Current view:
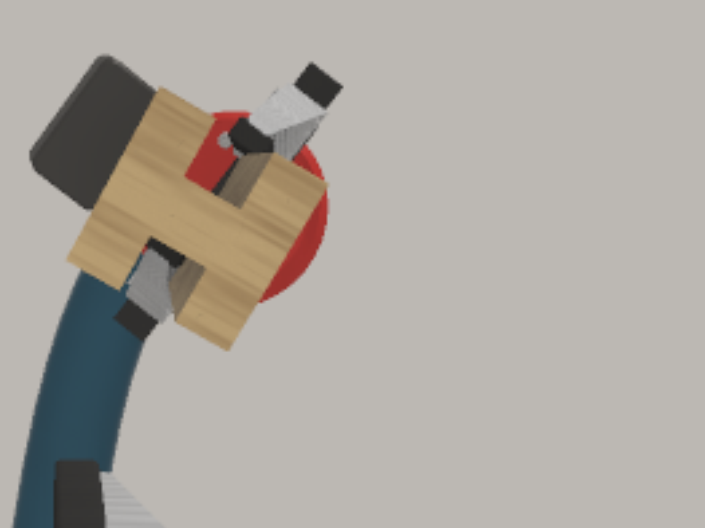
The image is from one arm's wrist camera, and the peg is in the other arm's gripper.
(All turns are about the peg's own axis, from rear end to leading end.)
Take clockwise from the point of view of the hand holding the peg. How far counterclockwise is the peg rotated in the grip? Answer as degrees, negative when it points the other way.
-8
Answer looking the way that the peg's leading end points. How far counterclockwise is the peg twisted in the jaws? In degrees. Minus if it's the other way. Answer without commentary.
-8
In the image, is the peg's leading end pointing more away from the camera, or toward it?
toward
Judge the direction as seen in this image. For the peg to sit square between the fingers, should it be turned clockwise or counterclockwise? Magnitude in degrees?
clockwise, 8°
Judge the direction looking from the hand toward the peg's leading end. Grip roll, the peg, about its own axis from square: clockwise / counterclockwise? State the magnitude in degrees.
clockwise, 8°
